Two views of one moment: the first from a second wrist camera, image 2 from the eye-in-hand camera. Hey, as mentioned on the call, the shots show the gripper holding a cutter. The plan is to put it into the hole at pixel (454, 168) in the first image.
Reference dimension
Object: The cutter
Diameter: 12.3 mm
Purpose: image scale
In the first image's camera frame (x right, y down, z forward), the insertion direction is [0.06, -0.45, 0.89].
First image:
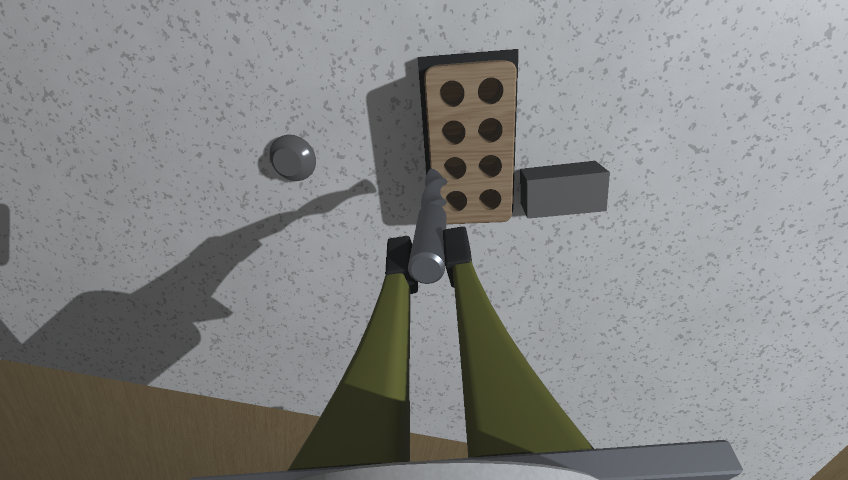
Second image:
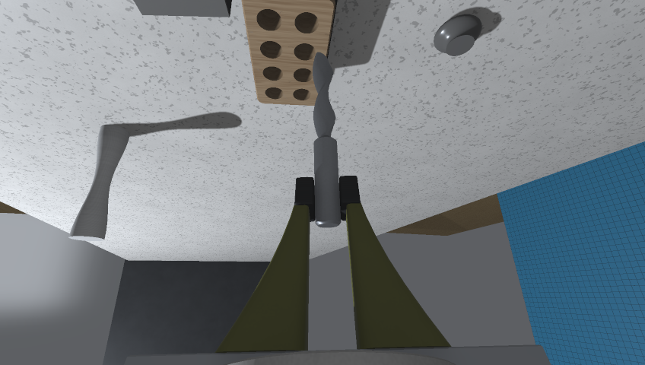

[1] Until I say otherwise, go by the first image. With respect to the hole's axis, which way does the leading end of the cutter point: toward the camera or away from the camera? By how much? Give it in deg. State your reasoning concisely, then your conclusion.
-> If it were straight, the cutter would be seen about 18° from end-on
It's seen about 18° from end-on
Its rear end leans 18 - 18 = 0°
Answer: 0 degrees
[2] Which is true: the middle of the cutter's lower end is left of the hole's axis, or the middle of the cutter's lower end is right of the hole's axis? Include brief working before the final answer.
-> Leading end at [436, 177], hole at [454, 168]
Gap along the axis ≈ 6.9 mm
Pushed straight in, it lands at [437, 173]
Its miss has a component of 17.4 px left
Scale that way ≈ 1.72 px/mm
Offset = 17.4 / 1.72 = 10.1 mm
Answer: Left
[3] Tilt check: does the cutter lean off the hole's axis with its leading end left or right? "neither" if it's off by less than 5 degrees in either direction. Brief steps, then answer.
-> Leading end at [436, 177]
50 mm back along its center line: [432, 210]
If it were straight, that would be at [432, 210]
The difference has a component of 0.0 px right
At about 2.23 px/mm, that's 0.0 / 2.23 = 0.0 mm
Its rear end leans asin(0.0 / 50) = 0° that way
Answer: neither
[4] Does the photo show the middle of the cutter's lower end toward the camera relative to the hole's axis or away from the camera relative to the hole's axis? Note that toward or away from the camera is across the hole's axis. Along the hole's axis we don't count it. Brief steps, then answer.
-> The first image: leading end at [436, 177], hole at [454, 168]
The second image: leading end at [322, 58], hole at [304, 52]
Let g be the gap along the axis, d the offset away from the first image's camera, and s the offset to the right in the first image
s ≈ -10.1 mm
In the first image it looks 4.4 mm out along the axis: 0.28 g + 0.96 d + 0.08 s = 4.4
In the second image it looks 3.5 mm out along the axis: 0.7 g - 0.7 d - 0.11 s = 3.5
Solving: g = 6.8 mm, d = 3.4 mm
Answer: Away
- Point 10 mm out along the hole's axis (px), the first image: [454, 173]
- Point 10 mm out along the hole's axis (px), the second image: [304, 65]
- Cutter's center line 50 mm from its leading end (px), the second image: [324, 131]
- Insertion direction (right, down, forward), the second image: [-0.03, -0.93, 0.36]
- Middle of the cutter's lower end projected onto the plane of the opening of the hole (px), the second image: [322, 50]
